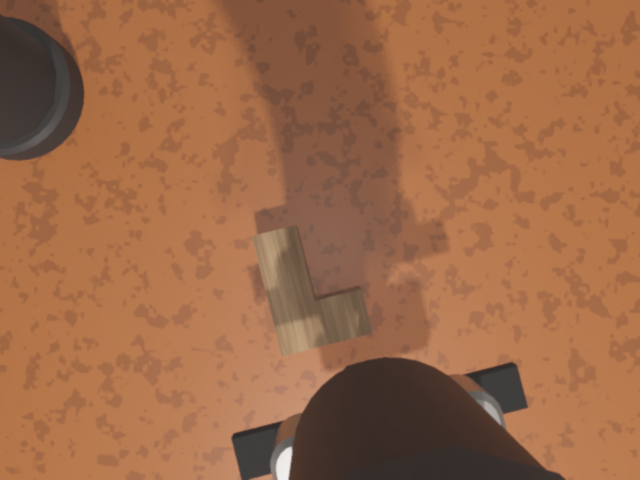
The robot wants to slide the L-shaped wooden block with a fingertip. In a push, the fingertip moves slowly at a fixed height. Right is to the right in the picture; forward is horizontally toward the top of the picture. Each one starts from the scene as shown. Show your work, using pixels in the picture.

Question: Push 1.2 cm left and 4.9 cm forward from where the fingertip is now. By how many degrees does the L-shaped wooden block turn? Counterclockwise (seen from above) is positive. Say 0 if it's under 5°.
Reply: Center of mass: (304, 295)
Path: (360, 365) to (340, 288)
Looking along the push, its line passes 2.3 cm right of the center of mass.
Pushing on the right turns it counterclockwise.
Answer: 20

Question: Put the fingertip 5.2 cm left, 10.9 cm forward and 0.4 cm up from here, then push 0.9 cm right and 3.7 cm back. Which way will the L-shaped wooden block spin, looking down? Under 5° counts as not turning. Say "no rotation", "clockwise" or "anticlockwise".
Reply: Center of mass: (304, 295)
Path: (278, 195) to (293, 252)
The line of the push goes through the center of mass.
That leaves almost no lever to turn it.
Answer: no rotation

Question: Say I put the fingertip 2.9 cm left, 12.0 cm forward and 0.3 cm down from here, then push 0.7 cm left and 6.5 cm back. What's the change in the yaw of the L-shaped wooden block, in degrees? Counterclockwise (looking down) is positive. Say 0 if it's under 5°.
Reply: Center of mass: (304, 295)
Path: (315, 178) to (304, 278)
Looking along the push, its line passes 0.2 cm right of the center of mass.
The fingertip meets that side 69° from head-on, so it slides along it, and the force ends up right of the center of mass.
That turns it counterclockwise.
Answer: 13

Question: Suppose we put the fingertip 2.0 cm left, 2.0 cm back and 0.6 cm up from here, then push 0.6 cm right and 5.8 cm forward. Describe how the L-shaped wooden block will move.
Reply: Center of mass: (304, 295)
Path: (328, 399) to (338, 305)
Looking along the push, its line passes 2.2 cm right of the center of mass.
Pushing on the right turns it counterclockwise.
Answer: It slides, and turns counterclockwise by about 15° (seen from above).

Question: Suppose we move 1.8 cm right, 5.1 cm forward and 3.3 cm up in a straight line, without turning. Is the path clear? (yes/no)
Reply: Path of the gripper's tip: (360, 365) to (397, 290)
Height above the table: 1.5 cm to 4.8 cm
Nothing is in the way.
Answer: yes
